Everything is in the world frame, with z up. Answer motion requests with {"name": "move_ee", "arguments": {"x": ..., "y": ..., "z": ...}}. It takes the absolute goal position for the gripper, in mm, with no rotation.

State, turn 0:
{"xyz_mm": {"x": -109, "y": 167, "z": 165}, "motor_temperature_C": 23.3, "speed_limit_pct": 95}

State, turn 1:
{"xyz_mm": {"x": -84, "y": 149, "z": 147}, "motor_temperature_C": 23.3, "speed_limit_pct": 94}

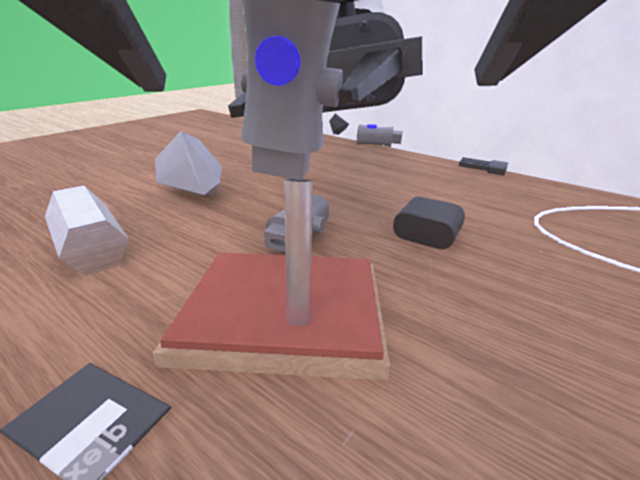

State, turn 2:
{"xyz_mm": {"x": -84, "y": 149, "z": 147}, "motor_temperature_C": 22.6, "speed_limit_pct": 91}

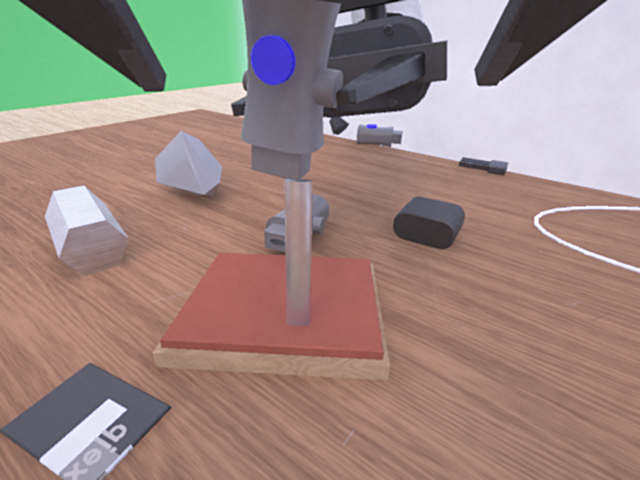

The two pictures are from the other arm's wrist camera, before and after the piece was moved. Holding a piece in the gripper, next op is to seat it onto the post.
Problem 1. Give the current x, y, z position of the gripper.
{"x": -84, "y": 149, "z": 147}
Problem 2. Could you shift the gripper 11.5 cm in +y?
{"name": "move_ee", "arguments": {"x": -84, "y": 264, "z": 147}}
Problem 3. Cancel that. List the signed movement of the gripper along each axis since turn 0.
{"x": 25, "y": -18, "z": -18}
